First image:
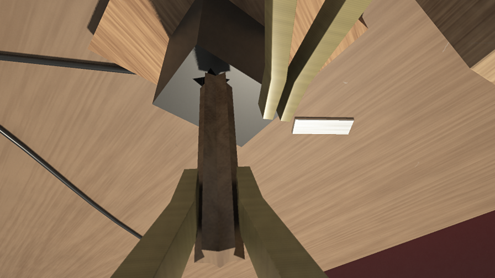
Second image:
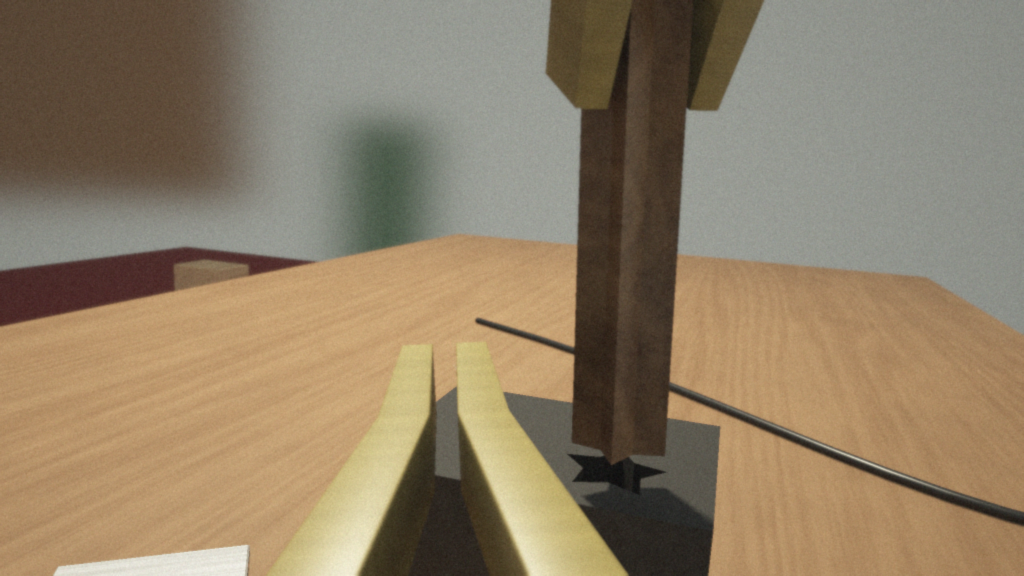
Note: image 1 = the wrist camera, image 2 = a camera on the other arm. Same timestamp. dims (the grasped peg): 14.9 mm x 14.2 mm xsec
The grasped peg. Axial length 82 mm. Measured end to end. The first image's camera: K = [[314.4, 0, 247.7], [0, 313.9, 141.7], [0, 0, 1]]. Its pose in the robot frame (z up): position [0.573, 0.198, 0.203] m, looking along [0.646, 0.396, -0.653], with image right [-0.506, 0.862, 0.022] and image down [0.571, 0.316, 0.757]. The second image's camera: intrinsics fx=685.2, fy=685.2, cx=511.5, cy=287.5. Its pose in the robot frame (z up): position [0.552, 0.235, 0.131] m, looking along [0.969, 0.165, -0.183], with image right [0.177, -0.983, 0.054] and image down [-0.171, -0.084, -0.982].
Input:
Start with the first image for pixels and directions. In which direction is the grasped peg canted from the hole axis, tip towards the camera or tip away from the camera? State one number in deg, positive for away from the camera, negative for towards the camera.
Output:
2
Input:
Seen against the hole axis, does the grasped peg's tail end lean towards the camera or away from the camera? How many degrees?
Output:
Towards, 2°
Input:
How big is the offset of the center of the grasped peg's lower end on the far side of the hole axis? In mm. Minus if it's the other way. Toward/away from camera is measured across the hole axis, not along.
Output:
-6.8
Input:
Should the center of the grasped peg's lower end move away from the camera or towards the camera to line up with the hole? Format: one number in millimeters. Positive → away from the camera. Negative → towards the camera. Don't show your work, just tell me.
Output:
6.8
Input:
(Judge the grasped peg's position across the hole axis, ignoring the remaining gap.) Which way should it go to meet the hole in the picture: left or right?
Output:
Left
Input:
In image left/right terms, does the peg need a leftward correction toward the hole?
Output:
Yes
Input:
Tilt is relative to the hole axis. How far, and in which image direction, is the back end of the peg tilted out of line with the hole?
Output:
3° to the right
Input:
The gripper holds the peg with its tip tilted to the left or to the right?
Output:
The tip is tilted to the left.
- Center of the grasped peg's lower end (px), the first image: [215, 83]
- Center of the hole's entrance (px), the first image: [211, 83]
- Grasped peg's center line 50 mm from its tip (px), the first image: [217, 169]
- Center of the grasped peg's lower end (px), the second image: [619, 443]
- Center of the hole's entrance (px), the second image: [613, 469]
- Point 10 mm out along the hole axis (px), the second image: [617, 415]
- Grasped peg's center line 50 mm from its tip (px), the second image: [634, 127]
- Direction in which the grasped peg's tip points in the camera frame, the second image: [-0.01, 0.97, 0.22]
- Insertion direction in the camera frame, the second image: [-0.05, 0.98, 0.18]
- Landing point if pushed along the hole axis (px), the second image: [615, 488]
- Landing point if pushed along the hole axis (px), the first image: [216, 73]
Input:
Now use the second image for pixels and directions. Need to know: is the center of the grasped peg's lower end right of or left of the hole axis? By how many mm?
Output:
Right, 0.7 mm
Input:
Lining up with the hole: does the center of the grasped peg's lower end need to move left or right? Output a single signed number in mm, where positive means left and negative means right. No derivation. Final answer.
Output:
0.7
